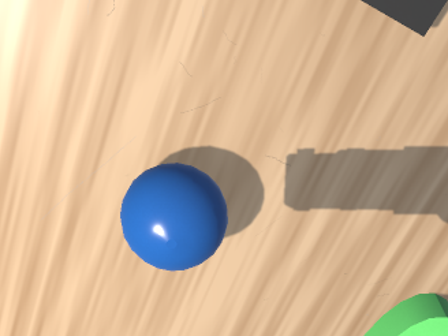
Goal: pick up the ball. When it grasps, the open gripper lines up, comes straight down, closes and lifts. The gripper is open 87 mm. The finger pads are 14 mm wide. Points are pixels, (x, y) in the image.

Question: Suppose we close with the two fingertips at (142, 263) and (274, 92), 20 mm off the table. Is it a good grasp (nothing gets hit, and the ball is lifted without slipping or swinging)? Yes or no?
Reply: Yes
